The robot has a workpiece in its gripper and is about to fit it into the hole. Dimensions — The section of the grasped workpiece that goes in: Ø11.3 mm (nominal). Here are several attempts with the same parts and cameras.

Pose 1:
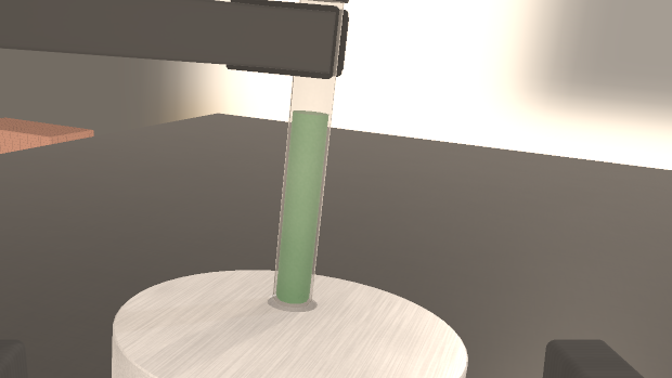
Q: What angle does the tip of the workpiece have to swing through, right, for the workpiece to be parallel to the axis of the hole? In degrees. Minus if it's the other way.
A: 0
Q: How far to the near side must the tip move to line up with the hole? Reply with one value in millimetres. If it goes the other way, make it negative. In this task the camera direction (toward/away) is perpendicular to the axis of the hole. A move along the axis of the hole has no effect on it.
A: 0.0
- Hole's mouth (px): [291, 302]
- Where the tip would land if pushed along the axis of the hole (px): [291, 302]
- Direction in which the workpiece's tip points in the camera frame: [-0.09, 0.96, 0.28]
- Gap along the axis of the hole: 0.4 mm

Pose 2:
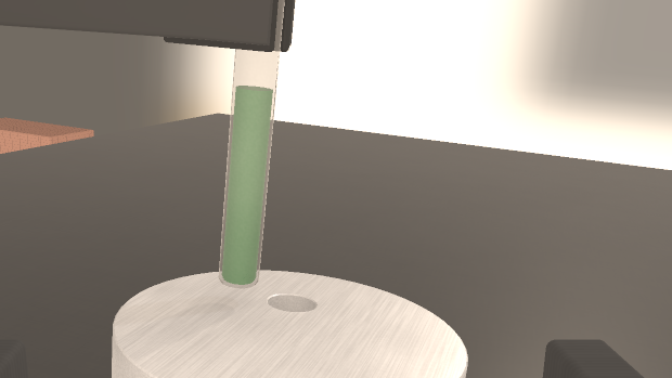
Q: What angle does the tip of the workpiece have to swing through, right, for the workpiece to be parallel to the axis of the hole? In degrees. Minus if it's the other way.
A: 0
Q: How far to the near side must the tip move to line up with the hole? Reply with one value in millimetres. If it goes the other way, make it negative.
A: -2.7
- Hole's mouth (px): [291, 302]
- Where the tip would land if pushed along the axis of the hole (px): [236, 301]
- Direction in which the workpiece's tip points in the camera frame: [-0.09, 0.94, 0.31]
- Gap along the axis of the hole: 5.9 mm

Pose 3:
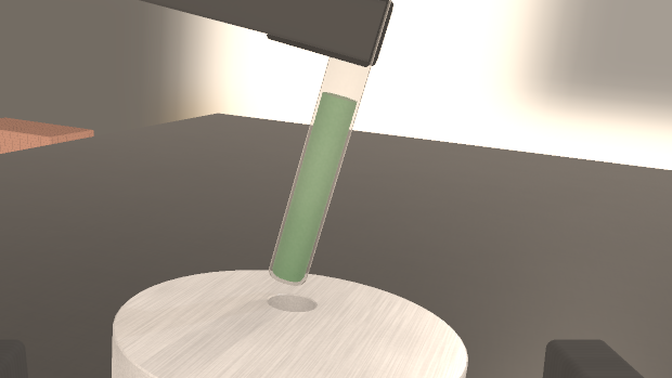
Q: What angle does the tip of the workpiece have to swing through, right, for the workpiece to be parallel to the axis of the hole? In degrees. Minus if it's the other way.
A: 10
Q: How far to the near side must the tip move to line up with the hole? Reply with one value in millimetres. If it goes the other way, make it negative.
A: 3.6
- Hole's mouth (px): [291, 302]
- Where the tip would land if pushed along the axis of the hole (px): [284, 297]
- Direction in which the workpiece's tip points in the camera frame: [-0.26, 0.92, 0.30]
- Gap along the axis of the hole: 5.9 mm

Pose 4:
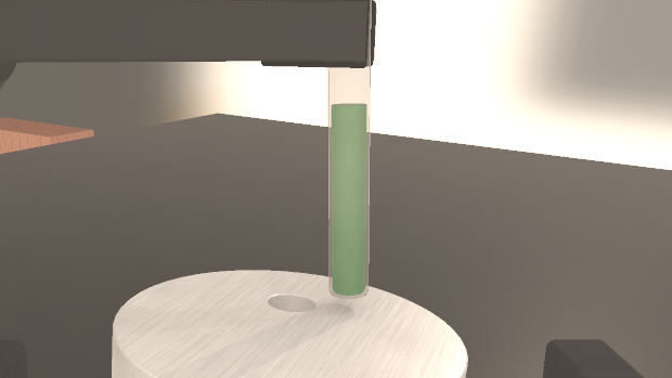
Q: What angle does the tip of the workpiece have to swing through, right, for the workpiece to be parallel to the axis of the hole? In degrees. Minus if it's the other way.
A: -6
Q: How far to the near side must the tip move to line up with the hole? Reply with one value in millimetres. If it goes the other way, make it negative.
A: 3.2
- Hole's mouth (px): [291, 302]
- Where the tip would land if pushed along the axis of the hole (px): [347, 304]
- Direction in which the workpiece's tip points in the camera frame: [0.02, 0.97, 0.26]
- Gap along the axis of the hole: 3.6 mm

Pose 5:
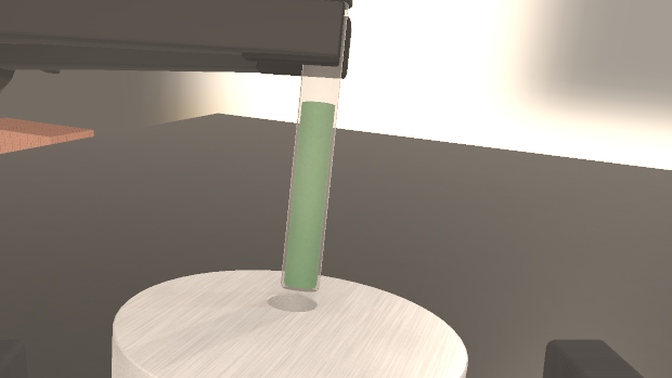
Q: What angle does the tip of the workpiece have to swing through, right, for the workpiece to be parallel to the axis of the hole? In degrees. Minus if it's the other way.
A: 0
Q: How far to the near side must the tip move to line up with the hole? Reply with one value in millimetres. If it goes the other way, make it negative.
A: 3.9
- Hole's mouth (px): [291, 302]
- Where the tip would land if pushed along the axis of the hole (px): [298, 298]
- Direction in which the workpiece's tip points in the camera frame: [-0.10, 0.99, 0.05]
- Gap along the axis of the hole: 2.9 mm

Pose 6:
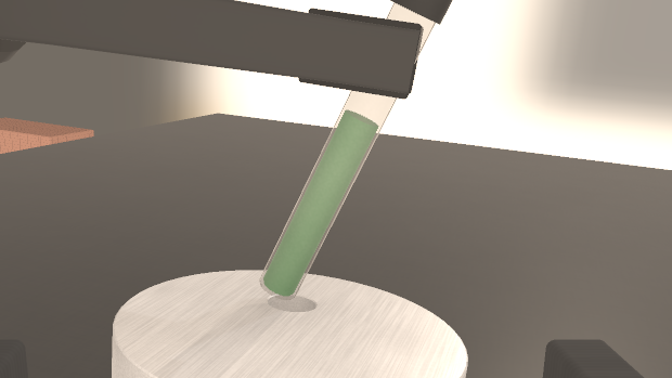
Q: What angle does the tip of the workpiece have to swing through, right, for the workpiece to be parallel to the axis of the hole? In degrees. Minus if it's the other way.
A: 19
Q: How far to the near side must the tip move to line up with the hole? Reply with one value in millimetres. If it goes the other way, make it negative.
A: -2.0
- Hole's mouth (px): [291, 302]
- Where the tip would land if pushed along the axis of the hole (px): [275, 303]
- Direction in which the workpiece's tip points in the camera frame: [-0.41, 0.84, 0.34]
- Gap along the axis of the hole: 4.1 mm

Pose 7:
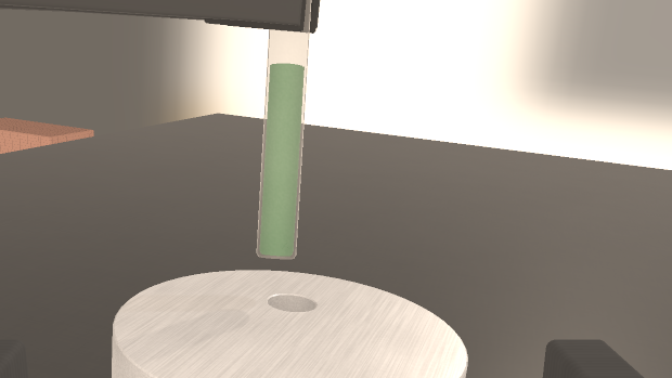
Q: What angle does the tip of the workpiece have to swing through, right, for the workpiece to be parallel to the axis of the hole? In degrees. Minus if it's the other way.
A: -2
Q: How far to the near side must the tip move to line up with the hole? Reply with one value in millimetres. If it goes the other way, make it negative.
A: 1.1
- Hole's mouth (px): [291, 302]
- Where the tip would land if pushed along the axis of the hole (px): [272, 299]
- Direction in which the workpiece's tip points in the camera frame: [-0.06, 1.00, 0.06]
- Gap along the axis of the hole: 12.6 mm

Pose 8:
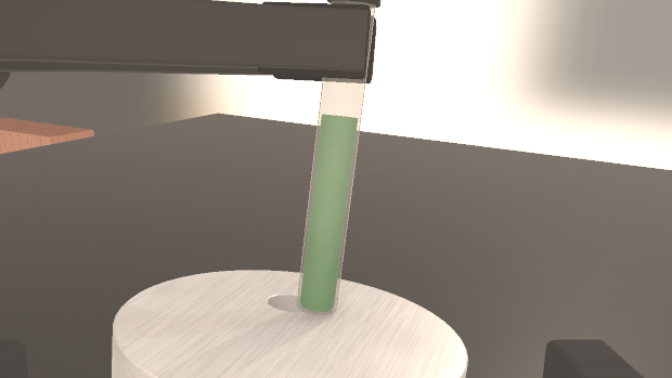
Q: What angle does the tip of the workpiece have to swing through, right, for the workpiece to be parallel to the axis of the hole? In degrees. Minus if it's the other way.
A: 1
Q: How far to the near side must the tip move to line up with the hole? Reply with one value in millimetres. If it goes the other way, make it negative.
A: -4.9
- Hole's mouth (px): [291, 302]
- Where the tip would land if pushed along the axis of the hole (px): [316, 311]
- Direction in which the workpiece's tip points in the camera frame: [-0.10, 0.97, 0.21]
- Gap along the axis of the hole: 0.5 mm
